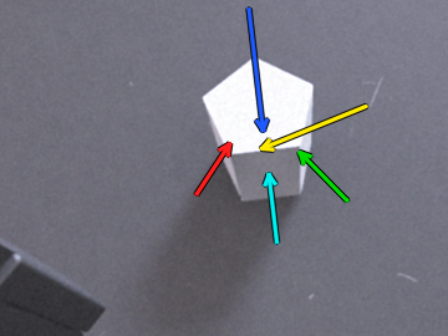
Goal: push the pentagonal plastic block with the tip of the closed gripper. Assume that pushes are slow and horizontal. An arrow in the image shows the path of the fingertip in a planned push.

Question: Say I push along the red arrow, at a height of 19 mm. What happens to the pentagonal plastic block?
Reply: It slides, and turns clockwise by about 15° (seen from above).
